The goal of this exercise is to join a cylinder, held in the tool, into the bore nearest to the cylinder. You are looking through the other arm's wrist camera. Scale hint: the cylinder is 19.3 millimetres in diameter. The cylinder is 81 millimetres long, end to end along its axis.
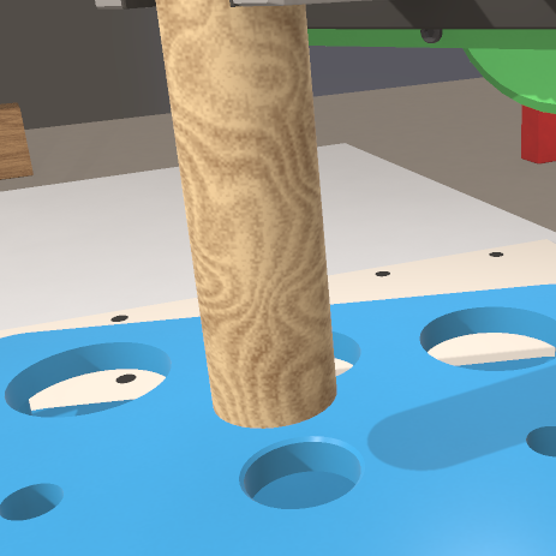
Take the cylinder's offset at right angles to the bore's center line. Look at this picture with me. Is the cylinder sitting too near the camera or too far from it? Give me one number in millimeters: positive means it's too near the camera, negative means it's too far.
+2.5 mm

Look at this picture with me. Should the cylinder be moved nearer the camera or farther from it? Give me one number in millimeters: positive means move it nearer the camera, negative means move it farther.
-2.5 mm

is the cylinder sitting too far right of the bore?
no

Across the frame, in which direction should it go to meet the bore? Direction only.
right

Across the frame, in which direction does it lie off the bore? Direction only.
left
